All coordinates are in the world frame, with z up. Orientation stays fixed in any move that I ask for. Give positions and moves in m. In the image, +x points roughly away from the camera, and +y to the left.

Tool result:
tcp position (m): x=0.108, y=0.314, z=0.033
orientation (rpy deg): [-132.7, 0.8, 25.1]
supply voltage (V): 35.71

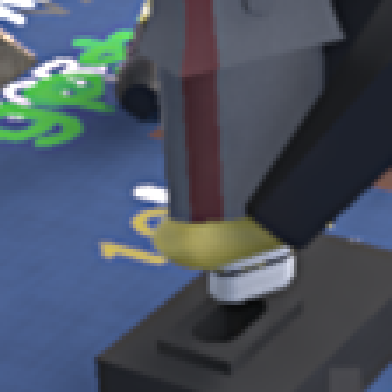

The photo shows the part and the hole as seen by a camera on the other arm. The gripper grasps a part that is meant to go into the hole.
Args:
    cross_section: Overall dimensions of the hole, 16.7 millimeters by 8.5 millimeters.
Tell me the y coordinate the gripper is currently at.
0.314 m
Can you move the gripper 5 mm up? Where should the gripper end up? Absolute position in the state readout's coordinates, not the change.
x=0.108, y=0.314, z=0.038
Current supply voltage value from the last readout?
35.71 V
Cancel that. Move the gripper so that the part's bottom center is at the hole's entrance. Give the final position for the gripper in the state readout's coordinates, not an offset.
x=0.101, y=0.318, z=0.031
